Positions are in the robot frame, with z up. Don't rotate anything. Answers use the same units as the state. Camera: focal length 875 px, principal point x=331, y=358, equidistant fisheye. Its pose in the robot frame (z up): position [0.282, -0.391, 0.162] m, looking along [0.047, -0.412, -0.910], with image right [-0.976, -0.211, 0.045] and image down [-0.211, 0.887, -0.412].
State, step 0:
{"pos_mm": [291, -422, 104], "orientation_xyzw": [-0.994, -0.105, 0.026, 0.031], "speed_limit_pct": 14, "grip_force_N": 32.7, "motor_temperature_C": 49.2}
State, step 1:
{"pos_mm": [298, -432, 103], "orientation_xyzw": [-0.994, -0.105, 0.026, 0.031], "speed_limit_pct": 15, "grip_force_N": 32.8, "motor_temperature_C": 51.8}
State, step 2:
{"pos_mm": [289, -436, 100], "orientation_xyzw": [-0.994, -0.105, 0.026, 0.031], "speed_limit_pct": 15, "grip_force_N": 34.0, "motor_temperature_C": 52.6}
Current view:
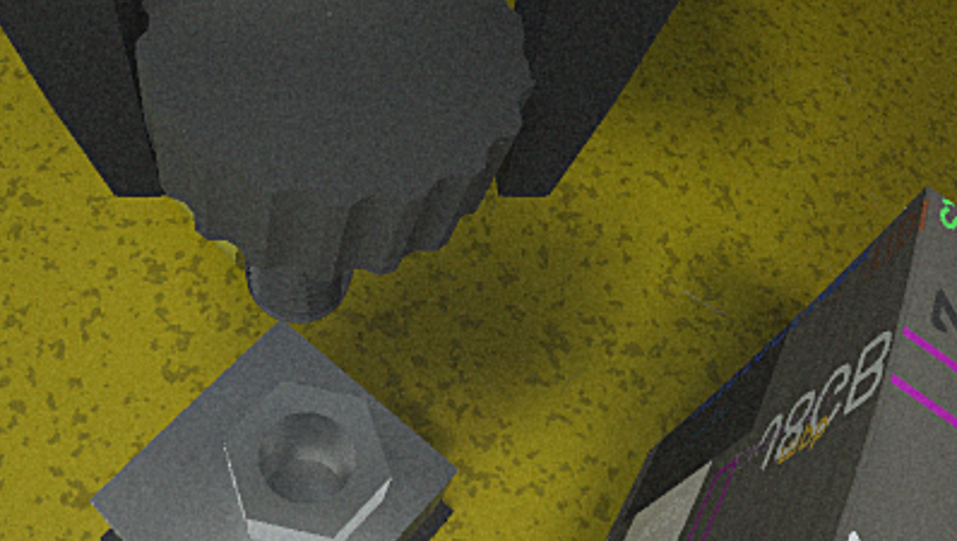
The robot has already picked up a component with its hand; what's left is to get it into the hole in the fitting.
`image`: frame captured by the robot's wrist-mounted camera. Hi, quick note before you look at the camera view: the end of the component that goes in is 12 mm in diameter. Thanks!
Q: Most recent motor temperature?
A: 52.6 C
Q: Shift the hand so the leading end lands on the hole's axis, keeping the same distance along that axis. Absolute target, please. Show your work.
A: Now at [289, -436, 100]
Move by [-4, 11, 0]
x: 289 - 4 = 285
y: -436 + 11 = -425
z: 100 + 0 = 100
=> [285, -425, 100]
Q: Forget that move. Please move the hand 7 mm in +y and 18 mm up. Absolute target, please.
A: [289, -429, 118]
